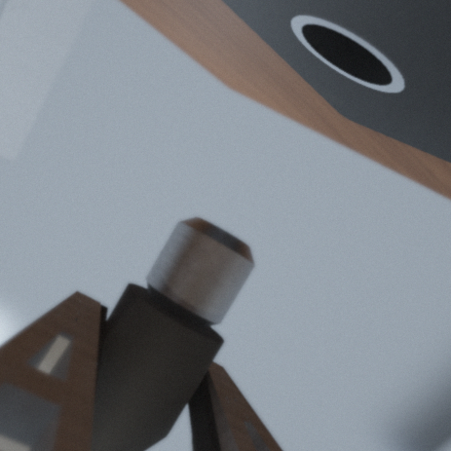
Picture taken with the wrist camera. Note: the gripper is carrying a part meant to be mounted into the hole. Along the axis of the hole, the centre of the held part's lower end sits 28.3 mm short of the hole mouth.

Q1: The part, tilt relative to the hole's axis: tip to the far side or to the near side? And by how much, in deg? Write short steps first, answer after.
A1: Tip at (222, 232)
30 mm back along its center line: (124, 399)
If it were straight, that would be at (121, 370)
The difference has a component of 26.4 px to the near side
At about 3.55 px/mm, that's 26.4 / 3.55 = 7.4 mm
Its back end leans asin(7.4 / 30) = 14° that way, so its tip points to the far side
Answer: 14° to the far side

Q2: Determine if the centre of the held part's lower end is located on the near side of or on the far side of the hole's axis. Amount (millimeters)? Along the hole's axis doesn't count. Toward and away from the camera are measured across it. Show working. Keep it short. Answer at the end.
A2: Tip at (222, 232), hole at (345, 55)
Gap along the axis ≈ 28.3 mm
Pushed straight in, it lands at (352, 55)
Its miss has a component of 4.0 px to the near side
Scale that way ≈ 2.39 px/mm
Offset = 4.0 / 2.39 = 1.7 mm
Answer: 1.7 mm to the near side

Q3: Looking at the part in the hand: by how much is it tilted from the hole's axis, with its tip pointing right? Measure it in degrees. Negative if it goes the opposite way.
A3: -6

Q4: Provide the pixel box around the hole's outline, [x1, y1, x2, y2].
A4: [301, 23, 392, 85]

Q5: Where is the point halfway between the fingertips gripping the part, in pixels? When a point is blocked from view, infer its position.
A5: (147, 338)
